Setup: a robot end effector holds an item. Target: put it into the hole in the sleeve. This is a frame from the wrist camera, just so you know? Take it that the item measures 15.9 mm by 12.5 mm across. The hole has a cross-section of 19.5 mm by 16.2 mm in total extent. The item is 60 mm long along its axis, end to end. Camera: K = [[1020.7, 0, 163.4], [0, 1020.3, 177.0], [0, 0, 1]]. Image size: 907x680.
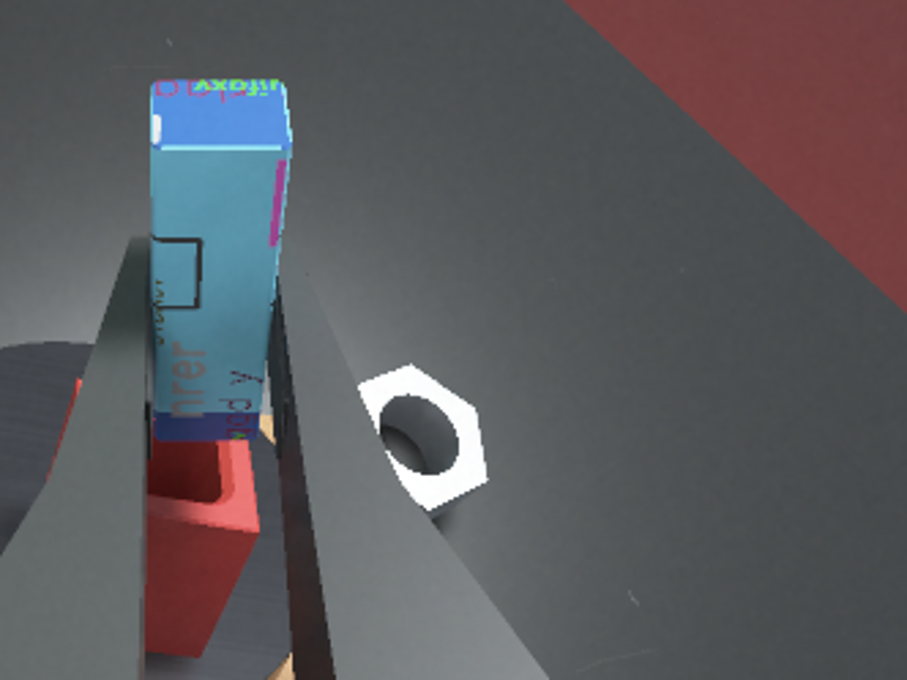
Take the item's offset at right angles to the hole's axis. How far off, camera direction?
1.5 mm too far from the camera.
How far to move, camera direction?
1.5 mm toward the camera.
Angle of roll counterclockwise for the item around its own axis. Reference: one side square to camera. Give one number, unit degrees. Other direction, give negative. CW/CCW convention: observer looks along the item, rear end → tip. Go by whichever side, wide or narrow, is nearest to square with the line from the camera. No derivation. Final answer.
4
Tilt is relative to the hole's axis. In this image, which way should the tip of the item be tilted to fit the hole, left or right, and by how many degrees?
Left, 11 degrees
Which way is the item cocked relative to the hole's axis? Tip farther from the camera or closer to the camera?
Farther
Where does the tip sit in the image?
(205, 407)
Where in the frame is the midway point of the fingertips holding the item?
(208, 262)
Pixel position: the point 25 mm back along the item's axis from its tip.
(210, 304)
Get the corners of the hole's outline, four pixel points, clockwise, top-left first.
(105, 403), (219, 423), (226, 499), (103, 480)
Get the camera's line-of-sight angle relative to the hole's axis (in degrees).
45
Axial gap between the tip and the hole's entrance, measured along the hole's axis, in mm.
10.3 mm
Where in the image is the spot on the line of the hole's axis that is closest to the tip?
(181, 404)
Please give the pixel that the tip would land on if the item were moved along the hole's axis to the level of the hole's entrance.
(187, 452)
